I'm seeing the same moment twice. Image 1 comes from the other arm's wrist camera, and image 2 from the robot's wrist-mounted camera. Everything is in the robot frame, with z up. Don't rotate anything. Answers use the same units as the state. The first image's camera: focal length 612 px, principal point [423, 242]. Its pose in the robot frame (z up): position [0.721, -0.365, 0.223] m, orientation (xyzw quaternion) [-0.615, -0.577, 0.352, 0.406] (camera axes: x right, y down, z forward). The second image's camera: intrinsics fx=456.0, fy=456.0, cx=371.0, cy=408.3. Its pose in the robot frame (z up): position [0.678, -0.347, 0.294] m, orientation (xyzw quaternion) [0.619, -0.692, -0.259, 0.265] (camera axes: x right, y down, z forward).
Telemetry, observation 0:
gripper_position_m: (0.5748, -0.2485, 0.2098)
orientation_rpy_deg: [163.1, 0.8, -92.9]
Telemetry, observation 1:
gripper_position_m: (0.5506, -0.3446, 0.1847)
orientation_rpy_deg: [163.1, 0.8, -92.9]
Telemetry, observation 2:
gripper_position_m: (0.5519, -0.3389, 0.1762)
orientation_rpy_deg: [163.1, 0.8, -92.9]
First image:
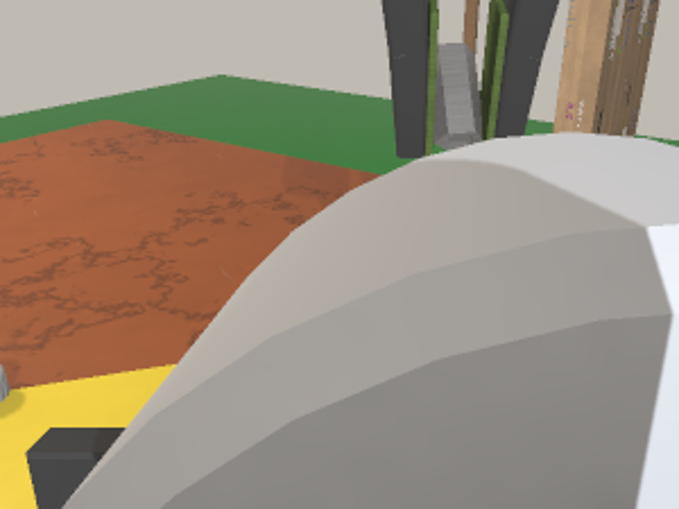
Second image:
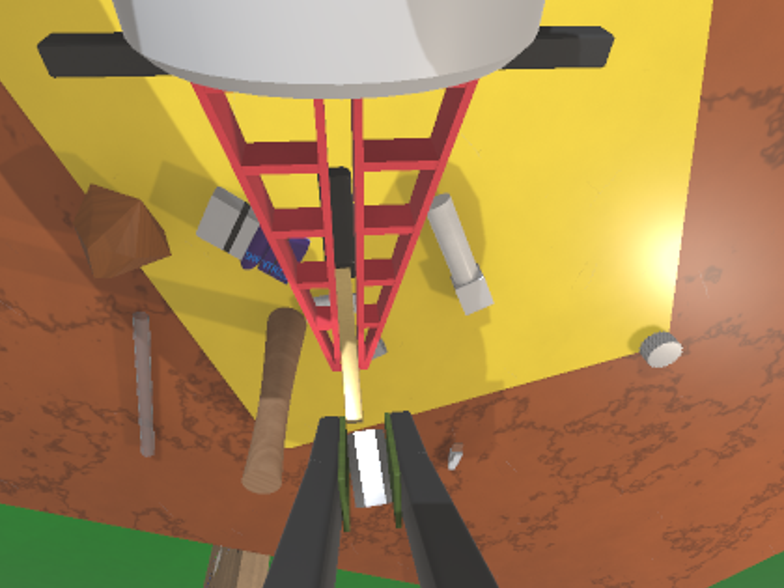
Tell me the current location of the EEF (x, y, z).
(0.5519, -0.3389, 0.1762)
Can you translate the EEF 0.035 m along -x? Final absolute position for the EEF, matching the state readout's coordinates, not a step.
(0.5169, -0.3389, 0.1762)
